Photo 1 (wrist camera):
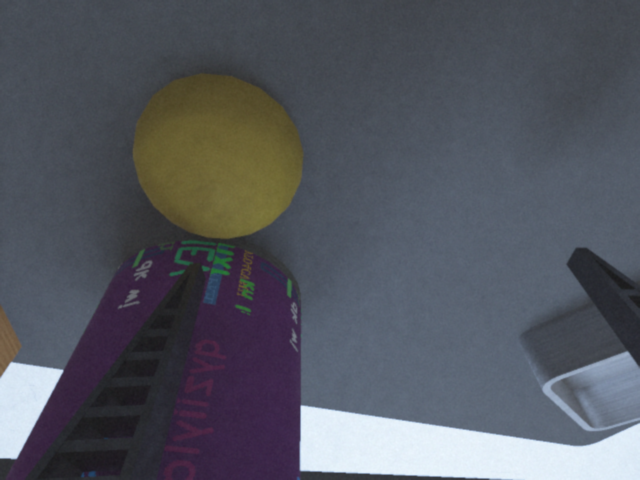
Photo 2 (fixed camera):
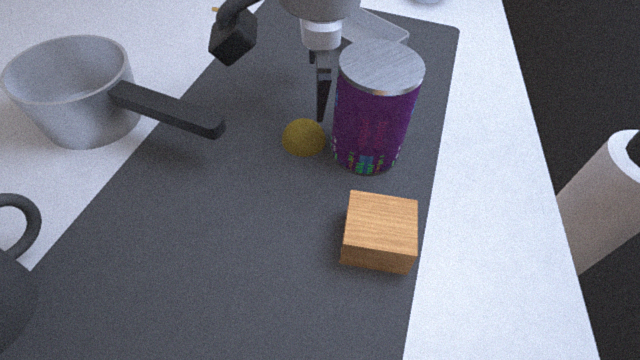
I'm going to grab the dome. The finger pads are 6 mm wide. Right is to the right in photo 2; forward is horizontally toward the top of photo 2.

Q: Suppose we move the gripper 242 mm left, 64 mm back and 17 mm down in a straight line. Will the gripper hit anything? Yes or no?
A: Yes
